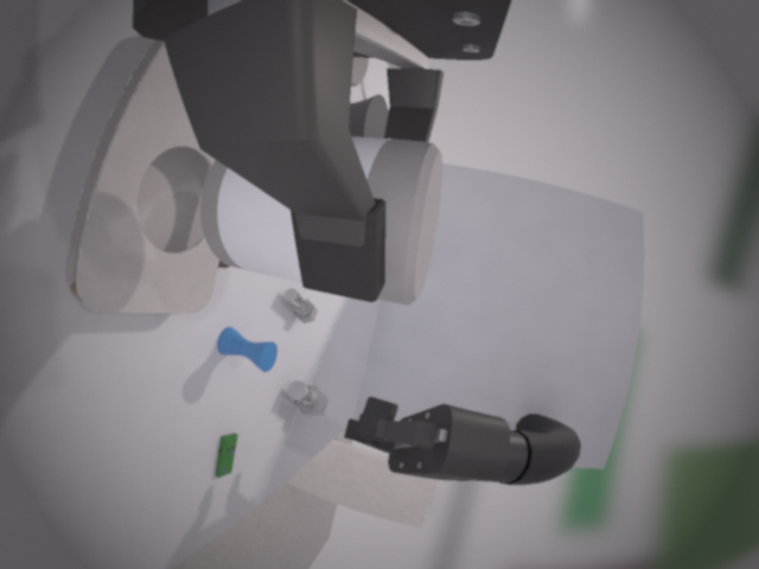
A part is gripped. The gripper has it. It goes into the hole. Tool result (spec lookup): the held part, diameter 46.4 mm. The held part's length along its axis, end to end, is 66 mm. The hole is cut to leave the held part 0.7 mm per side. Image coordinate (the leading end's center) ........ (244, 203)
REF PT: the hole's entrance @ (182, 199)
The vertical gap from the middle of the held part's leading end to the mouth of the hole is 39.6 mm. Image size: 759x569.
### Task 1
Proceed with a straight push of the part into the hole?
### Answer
Yes. It's lined up and straight, so slide it straight in.
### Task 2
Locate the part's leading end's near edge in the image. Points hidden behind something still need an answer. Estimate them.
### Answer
(201, 201)
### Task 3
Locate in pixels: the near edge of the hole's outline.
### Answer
(137, 198)
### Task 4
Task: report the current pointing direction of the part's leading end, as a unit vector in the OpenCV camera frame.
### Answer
[-0.95, -0.19, 0.23]
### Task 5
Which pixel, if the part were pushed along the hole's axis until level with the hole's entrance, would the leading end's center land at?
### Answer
(181, 200)
